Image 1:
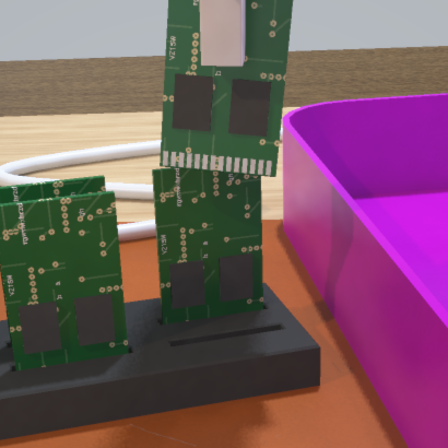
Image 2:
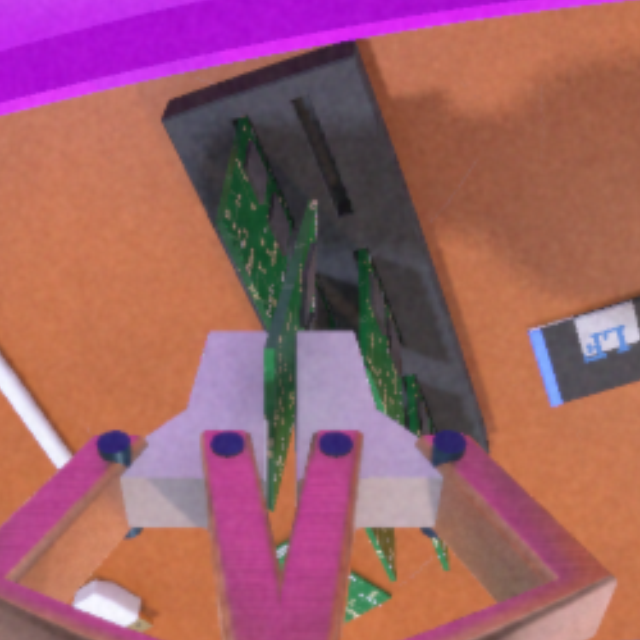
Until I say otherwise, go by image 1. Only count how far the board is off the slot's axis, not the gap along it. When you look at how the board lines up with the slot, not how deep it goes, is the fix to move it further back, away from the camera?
No
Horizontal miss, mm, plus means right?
-1 mm
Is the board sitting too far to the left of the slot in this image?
Yes
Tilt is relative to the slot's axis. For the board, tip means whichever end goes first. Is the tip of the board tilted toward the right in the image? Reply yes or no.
no
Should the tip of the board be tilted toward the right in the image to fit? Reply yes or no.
yes
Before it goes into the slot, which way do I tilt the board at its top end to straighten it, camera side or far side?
Camera side
